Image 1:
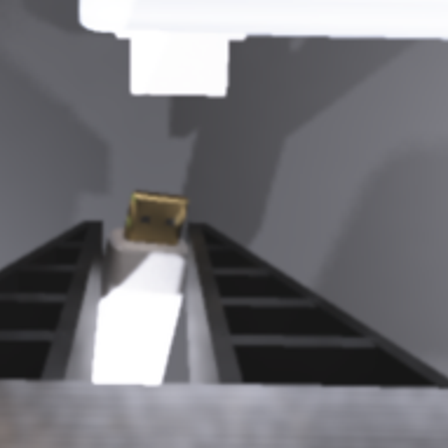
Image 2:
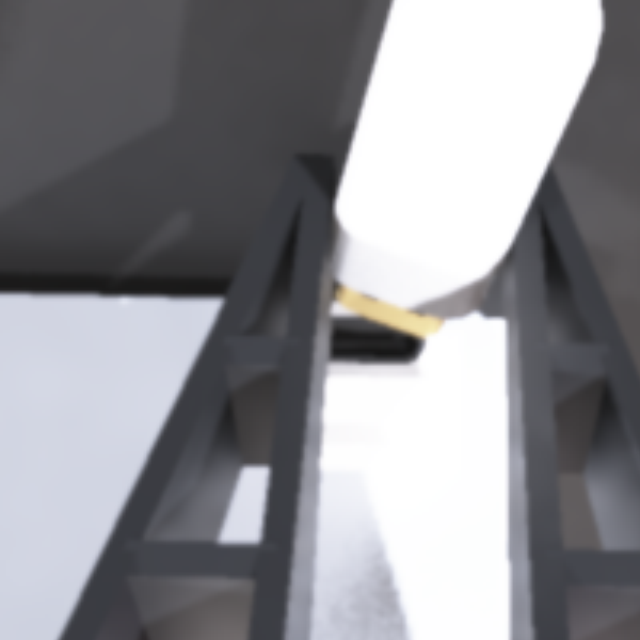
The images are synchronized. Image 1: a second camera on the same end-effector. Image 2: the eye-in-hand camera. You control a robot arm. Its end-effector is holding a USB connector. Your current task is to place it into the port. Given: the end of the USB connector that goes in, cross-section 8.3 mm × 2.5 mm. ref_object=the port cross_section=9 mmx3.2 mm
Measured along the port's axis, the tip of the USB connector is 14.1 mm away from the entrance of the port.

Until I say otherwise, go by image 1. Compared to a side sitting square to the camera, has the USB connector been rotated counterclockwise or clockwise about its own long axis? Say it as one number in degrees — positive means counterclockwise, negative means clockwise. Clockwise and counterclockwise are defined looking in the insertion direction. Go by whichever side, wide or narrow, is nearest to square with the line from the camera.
-18.7

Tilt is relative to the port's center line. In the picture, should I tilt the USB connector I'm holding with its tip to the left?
Yes

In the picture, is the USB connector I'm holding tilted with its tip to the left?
No

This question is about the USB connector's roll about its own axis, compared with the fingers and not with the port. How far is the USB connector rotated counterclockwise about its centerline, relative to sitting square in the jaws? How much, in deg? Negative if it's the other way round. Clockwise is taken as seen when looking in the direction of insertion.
-14.1

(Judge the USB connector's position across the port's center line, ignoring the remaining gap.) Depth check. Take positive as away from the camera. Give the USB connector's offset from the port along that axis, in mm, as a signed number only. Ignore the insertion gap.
-5.4

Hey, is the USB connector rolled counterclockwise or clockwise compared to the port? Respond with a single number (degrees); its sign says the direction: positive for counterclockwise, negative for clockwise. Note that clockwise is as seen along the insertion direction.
-14.1

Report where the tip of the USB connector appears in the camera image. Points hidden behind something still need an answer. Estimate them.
[161, 195]

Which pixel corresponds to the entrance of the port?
[178, 87]

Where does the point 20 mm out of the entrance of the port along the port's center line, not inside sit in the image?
[173, 222]

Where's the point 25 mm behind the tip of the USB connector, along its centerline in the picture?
[125, 351]

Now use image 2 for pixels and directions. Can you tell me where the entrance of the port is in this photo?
[367, 340]

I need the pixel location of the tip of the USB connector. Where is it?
[389, 311]

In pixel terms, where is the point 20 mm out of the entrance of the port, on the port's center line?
[364, 203]

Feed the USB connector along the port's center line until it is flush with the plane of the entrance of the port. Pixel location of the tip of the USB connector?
[389, 400]

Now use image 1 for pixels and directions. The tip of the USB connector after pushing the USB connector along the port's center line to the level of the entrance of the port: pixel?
[163, 96]
